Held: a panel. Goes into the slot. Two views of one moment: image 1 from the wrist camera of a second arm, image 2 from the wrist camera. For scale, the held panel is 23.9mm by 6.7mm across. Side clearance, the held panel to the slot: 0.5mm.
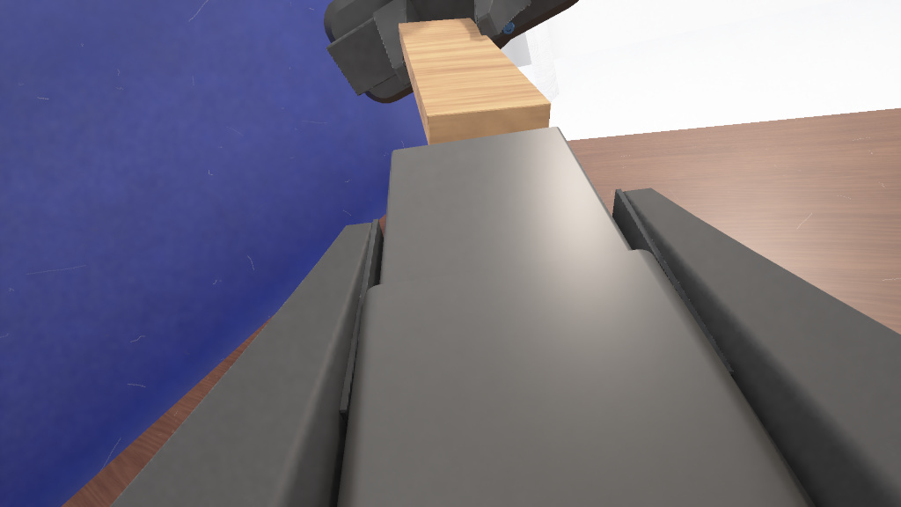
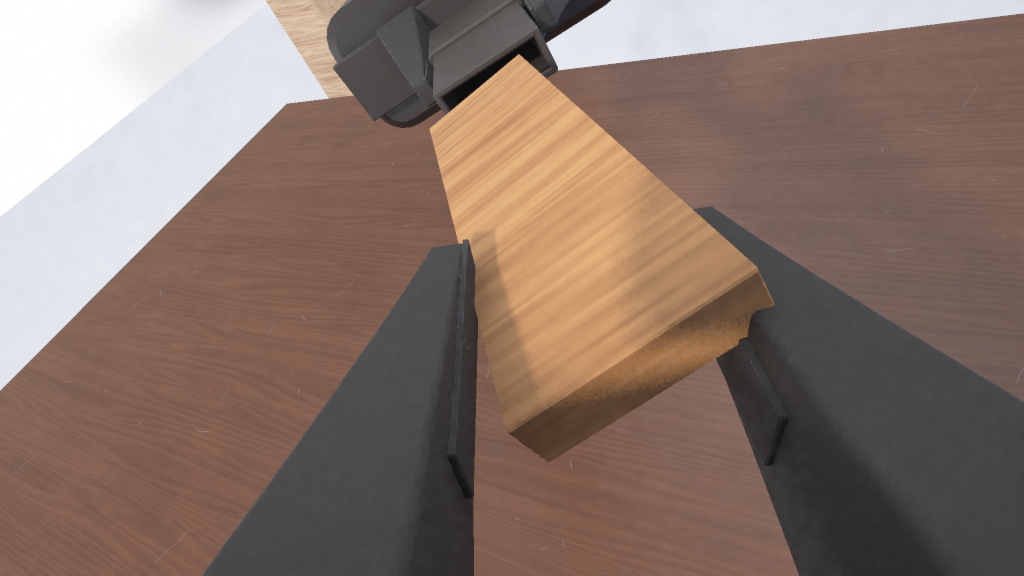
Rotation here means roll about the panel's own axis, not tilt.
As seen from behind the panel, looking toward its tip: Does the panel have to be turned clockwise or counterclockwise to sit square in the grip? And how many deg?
clockwise, 26°
